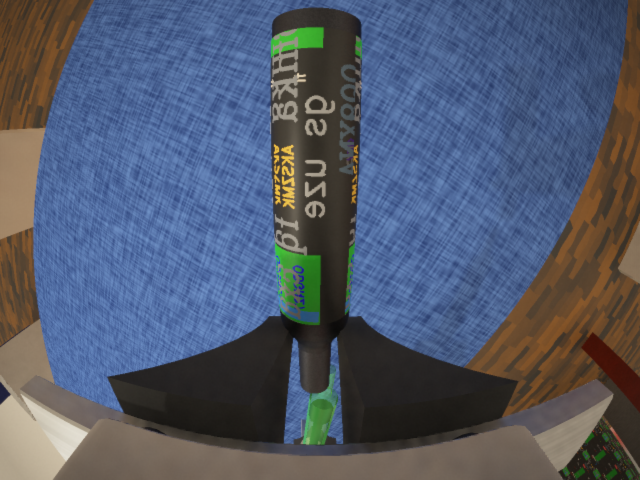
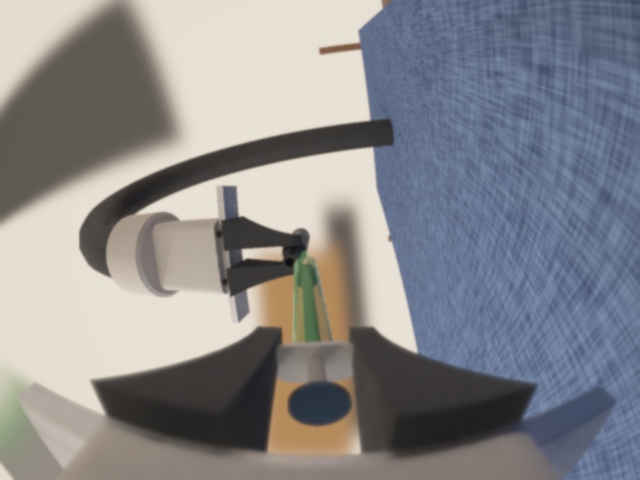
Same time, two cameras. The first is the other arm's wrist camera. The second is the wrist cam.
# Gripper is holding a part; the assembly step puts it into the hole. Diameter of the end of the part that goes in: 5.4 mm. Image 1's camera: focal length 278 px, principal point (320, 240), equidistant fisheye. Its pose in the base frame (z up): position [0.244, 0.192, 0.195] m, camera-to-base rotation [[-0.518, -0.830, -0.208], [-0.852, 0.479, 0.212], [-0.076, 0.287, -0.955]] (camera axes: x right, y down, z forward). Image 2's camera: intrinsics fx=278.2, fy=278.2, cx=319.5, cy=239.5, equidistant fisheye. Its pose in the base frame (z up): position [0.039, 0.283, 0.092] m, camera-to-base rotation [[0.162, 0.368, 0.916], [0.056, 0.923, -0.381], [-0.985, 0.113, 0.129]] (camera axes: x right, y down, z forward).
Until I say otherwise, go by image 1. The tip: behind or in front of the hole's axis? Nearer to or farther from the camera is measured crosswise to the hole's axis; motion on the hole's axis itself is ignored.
behind

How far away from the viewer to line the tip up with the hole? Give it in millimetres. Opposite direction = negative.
-9.7

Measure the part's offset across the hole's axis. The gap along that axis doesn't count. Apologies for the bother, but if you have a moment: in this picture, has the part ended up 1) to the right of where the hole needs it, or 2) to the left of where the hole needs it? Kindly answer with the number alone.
1

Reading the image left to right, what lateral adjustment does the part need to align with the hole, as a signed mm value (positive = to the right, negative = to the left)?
-4.9 mm

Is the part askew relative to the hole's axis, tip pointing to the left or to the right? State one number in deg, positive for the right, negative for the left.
4.9

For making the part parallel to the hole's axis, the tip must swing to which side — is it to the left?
yes

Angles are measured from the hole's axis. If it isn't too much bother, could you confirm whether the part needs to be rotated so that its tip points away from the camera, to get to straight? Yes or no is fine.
Yes
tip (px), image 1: (329, 369)
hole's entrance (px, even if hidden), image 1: (314, 382)
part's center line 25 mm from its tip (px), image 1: (322, 402)
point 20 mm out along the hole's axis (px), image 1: (314, 414)
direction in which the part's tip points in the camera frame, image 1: [0.09, -0.88, -0.46]
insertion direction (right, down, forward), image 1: [0.01, -0.92, -0.39]
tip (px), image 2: (304, 254)
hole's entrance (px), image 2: (289, 262)
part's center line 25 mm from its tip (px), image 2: (306, 269)
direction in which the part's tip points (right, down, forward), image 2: [-0.08, -0.25, 0.97]
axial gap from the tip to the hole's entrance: 4.5 mm
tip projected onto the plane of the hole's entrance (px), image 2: (305, 252)
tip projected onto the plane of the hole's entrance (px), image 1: (330, 360)

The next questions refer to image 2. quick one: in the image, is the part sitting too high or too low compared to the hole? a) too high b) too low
a

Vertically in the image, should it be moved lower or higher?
Lower

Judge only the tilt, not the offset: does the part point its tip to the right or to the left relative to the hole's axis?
left

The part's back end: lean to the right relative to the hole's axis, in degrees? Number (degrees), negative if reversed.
4.6
